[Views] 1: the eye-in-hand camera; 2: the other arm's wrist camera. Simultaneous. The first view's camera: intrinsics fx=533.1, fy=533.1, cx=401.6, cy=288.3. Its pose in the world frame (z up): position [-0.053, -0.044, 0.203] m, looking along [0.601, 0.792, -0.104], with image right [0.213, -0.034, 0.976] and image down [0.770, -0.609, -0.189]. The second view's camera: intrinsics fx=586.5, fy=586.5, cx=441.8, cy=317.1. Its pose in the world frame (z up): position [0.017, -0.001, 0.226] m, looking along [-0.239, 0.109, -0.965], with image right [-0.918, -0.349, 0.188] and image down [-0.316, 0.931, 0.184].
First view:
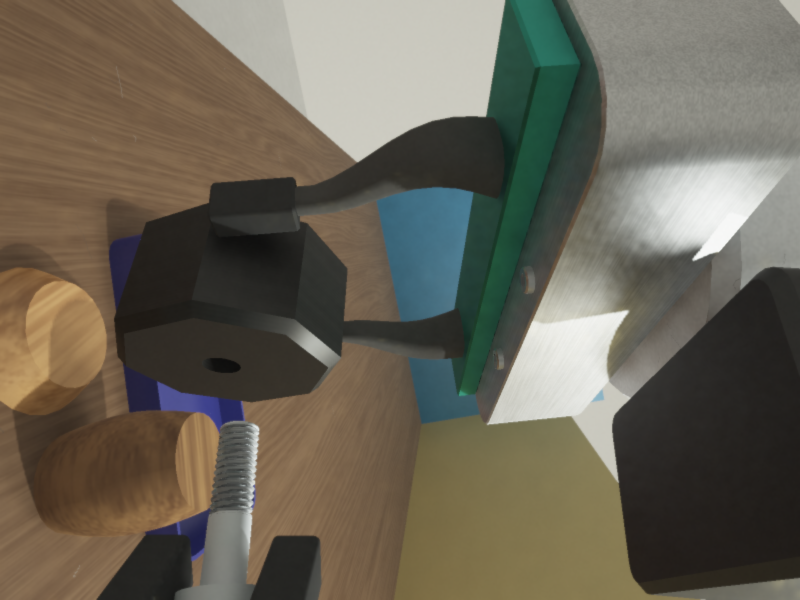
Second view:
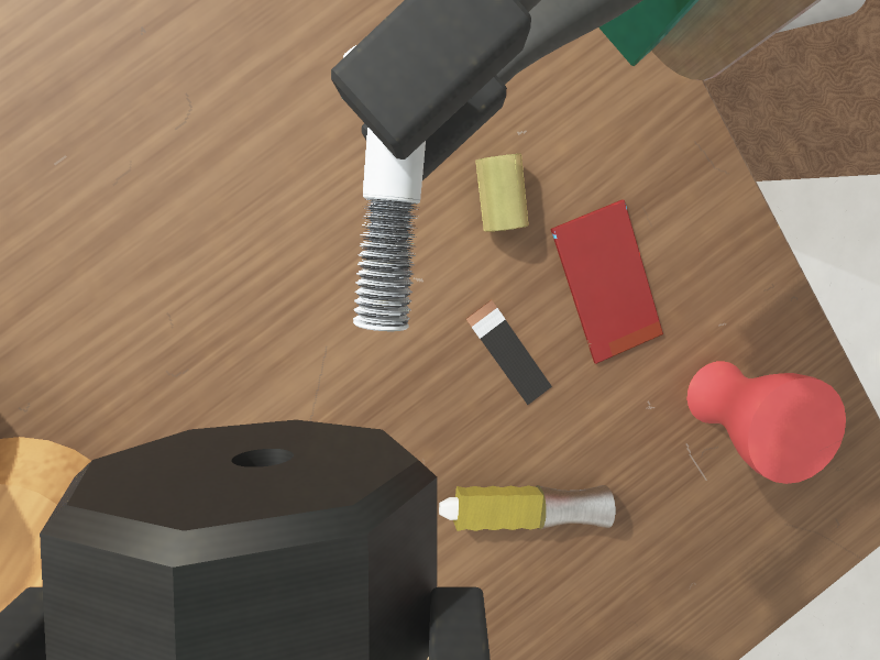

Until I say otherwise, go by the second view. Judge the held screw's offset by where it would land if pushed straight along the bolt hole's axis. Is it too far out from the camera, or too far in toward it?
Too far in toward the camera, 14 mm.
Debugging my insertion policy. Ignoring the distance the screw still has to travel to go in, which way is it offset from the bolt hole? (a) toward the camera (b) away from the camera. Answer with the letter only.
a
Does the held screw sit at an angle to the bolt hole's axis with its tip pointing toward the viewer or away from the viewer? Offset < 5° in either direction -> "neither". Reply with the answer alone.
Away
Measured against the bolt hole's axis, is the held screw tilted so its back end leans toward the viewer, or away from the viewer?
Toward
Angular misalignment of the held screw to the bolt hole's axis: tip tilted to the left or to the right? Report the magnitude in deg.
Left, 4°
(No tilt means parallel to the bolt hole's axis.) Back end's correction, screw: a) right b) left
b
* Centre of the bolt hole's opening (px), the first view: (221, 365)
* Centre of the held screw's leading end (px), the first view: (239, 428)
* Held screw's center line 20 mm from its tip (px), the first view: (224, 572)
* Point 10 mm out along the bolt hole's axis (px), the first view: (211, 414)
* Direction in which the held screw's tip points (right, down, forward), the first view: [-0.08, -0.79, 0.61]
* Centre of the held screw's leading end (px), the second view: (381, 325)
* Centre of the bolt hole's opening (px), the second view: (263, 457)
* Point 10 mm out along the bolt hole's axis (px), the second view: (261, 378)
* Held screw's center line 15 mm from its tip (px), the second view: (393, 179)
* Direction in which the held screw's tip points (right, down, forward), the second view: [-0.10, 0.98, 0.16]
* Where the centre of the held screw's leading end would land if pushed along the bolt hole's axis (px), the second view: (382, 488)
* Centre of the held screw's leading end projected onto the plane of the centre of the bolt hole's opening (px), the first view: (256, 328)
